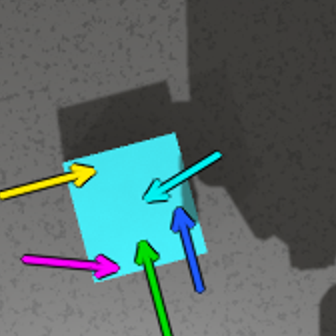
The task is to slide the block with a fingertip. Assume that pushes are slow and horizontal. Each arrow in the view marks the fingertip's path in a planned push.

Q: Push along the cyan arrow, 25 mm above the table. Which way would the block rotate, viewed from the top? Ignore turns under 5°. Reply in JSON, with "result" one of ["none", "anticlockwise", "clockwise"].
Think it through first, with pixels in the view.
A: The push goes from (217, 154) to (148, 197).
In the view, it goes mostly left.
The center of mass is at (133, 206).
The push's line passes through the center of mass.
Pushing left, through the center of mass, slides it with almost no turn.
Answer: {"result": "none"}
